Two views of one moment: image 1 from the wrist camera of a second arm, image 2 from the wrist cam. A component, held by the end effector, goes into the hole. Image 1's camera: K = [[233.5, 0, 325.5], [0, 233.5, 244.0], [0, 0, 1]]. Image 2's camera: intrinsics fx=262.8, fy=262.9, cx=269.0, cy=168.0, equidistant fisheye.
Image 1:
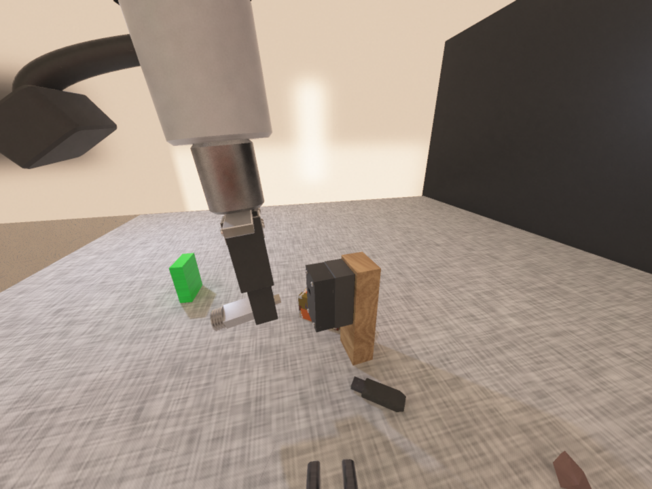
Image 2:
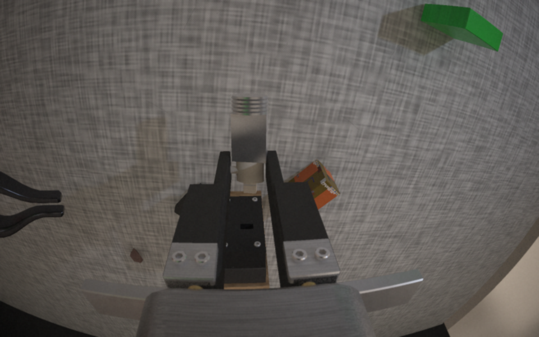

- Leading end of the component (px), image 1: (280, 298)
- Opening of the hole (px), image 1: (309, 291)
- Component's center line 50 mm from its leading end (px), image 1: (228, 315)
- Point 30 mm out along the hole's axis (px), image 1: (279, 297)
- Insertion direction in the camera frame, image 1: [0.95, -0.14, 0.28]
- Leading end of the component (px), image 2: (250, 191)
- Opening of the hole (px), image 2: (246, 226)
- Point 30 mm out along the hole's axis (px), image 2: (245, 193)
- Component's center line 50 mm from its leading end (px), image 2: (249, 116)
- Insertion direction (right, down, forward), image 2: [-0.03, 0.84, 0.54]
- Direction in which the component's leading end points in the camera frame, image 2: [-0.02, 0.92, 0.40]
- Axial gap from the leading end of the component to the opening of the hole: 29 mm
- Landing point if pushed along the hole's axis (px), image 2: (250, 222)
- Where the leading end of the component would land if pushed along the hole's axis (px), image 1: (308, 292)
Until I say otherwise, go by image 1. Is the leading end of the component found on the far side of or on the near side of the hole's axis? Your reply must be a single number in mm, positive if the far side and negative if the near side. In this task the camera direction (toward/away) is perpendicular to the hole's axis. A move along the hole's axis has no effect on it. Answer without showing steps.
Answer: 5
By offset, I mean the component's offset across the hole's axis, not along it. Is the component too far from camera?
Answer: Yes
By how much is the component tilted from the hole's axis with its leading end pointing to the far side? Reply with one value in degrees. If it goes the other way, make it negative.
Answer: -6
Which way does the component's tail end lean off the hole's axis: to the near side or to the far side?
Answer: Far side
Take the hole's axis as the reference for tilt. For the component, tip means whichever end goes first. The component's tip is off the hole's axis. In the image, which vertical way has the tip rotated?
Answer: Up
